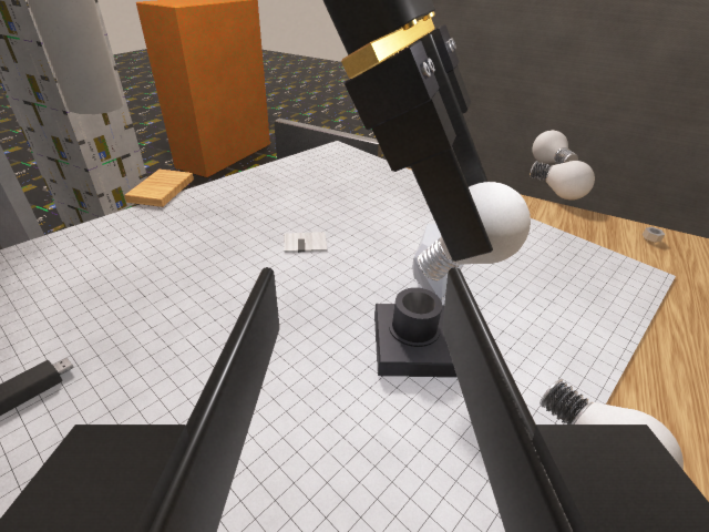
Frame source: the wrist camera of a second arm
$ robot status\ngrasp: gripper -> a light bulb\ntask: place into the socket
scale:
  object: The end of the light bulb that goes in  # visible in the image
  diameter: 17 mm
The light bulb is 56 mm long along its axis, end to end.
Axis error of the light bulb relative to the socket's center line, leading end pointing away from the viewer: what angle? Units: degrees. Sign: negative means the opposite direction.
6

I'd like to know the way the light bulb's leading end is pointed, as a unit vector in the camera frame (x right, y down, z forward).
[-0.56, 0.50, 0.66]

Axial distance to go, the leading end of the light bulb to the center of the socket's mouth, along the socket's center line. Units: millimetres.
24.8 mm

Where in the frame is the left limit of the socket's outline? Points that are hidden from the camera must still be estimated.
(402, 299)

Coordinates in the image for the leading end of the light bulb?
(429, 267)

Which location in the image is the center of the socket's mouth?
(418, 302)

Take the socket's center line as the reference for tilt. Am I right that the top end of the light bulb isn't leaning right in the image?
No

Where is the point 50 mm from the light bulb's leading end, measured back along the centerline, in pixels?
(507, 207)

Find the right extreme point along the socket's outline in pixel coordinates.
(435, 305)

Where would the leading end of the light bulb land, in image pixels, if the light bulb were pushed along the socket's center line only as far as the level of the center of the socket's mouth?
(422, 303)
